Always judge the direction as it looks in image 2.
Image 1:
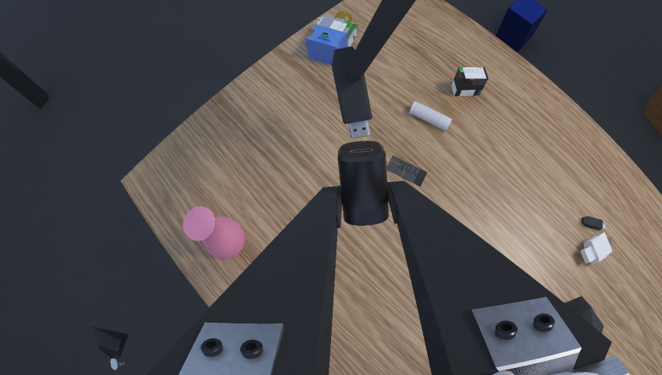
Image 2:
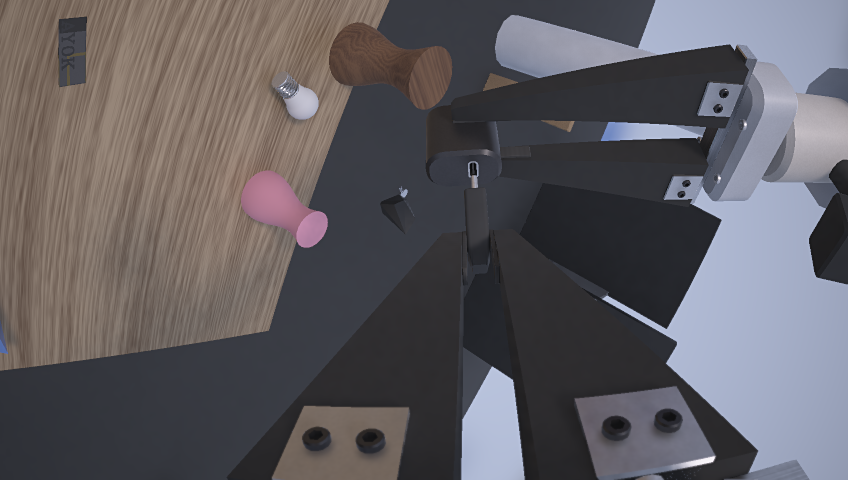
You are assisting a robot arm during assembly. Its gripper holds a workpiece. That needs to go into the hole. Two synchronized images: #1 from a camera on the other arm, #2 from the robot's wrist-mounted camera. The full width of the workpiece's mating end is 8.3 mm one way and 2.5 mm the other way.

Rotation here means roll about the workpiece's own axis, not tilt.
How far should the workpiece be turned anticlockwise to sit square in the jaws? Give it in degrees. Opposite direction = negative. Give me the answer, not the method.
0
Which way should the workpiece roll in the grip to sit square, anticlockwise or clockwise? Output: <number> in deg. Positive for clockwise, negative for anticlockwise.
0
